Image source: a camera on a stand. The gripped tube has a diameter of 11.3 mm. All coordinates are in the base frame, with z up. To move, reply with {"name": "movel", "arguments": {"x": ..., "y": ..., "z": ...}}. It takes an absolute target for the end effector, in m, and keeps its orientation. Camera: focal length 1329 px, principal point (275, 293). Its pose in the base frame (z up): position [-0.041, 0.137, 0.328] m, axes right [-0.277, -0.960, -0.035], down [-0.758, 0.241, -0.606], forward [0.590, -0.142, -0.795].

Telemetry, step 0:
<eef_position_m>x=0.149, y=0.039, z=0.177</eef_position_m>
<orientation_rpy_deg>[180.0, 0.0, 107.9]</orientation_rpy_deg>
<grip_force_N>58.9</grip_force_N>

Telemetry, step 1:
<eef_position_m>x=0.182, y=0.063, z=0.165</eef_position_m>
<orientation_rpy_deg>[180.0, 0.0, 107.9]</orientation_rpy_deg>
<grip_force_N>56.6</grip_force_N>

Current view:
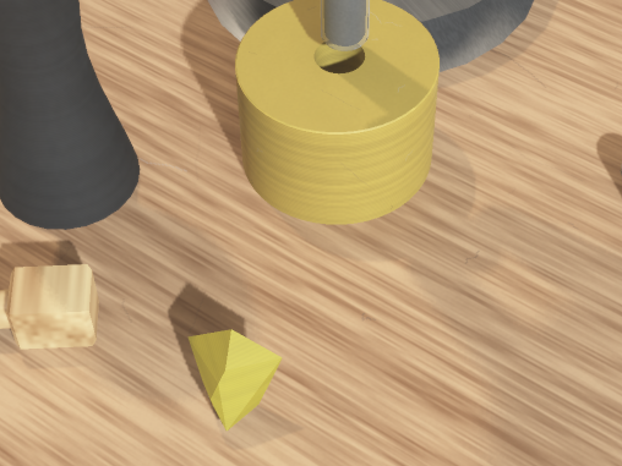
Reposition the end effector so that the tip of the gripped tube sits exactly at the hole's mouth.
{"name": "movel", "arguments": {"x": 0.182, "y": 0.064, "z": 0.159}}
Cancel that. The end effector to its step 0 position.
{"name": "movel", "arguments": {"x": 0.149, "y": 0.039, "z": 0.177}}
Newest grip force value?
56.6 N
